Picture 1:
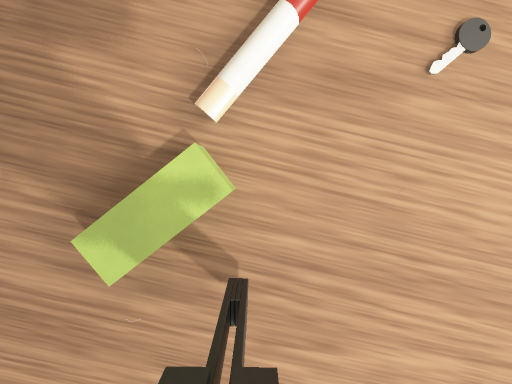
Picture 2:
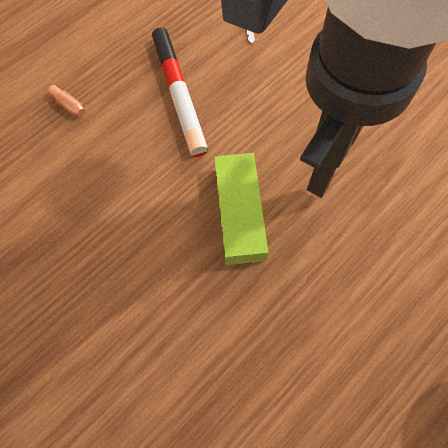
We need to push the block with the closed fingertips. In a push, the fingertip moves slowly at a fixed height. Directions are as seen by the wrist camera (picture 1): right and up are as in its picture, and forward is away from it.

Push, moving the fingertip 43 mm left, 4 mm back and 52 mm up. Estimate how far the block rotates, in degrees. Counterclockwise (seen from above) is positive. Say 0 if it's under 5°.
27

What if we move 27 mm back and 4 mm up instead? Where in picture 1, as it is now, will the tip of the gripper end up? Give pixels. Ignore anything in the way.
[234, 302]

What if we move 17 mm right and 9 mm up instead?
[267, 274]

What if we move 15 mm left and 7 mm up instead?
[213, 276]

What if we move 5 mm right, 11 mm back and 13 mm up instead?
[246, 273]
